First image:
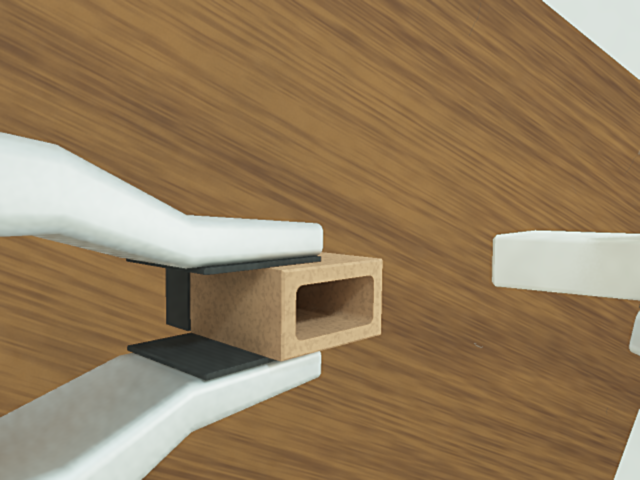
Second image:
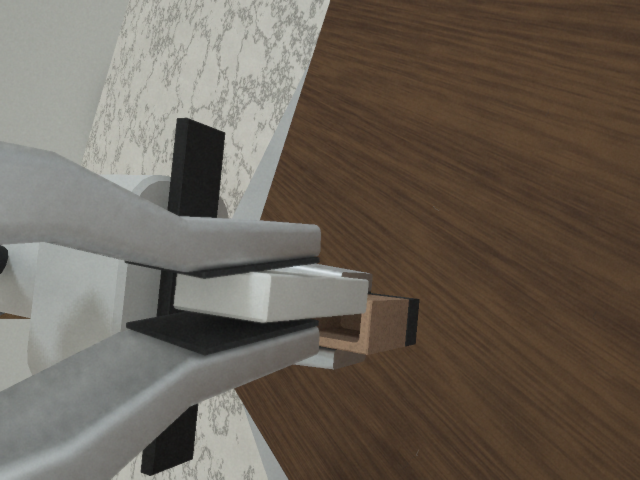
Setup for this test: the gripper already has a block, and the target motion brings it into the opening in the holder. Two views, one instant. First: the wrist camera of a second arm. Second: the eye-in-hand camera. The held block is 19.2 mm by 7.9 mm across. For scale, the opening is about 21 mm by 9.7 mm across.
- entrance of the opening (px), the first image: x=337, y=306
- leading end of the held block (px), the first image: x=513, y=256
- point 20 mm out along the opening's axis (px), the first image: x=430, y=324
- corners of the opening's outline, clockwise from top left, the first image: x=295, y=285, x=374, y=274, x=373, y=323, x=295, y=342
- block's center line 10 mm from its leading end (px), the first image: x=577, y=260
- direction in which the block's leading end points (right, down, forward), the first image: [-0.78, -0.04, 0.63]
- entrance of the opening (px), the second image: x=328, y=321
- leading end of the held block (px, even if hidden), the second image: x=331, y=292
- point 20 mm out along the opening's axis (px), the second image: x=290, y=325
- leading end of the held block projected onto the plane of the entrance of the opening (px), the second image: x=377, y=292
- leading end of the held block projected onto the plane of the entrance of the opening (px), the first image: x=388, y=245
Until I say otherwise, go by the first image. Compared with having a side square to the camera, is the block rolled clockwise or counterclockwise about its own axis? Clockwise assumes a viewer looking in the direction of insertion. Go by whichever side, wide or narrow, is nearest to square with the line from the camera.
counterclockwise
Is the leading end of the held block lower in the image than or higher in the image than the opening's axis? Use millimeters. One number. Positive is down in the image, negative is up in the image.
-12.8
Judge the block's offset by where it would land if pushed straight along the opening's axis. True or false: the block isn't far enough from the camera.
False
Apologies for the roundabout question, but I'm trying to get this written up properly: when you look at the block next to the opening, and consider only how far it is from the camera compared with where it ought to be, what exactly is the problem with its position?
It's too far from the camera
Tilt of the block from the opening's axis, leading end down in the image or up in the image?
down
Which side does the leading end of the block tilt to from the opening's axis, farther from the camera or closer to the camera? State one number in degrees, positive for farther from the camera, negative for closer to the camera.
-5.3
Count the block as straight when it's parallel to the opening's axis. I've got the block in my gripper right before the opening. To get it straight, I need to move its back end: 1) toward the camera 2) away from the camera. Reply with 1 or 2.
1
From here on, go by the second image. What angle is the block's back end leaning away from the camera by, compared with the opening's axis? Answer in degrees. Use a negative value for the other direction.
-5.5
